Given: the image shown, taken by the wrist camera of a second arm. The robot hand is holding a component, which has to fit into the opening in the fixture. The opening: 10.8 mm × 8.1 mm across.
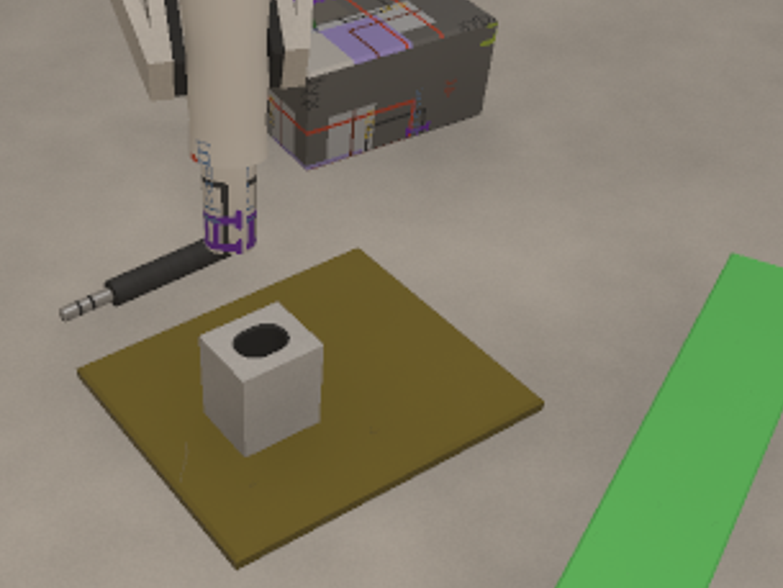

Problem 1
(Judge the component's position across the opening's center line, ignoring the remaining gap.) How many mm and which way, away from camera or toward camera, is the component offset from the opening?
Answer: 10.3 mm away from the camera.
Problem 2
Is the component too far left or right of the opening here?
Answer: left
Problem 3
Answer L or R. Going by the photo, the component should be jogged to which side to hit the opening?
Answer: R
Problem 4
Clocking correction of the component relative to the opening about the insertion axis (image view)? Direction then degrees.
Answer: CCW 39 deg
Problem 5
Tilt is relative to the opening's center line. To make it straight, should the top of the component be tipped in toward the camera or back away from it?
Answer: It should be tipped 2 degrees in toward the camera.
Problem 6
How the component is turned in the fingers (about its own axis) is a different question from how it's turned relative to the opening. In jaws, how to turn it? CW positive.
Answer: -14°
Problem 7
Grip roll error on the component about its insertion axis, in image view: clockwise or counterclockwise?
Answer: clockwise
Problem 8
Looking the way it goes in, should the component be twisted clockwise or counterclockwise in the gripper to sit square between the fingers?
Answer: It should be twisted counterclockwise in the gripper.
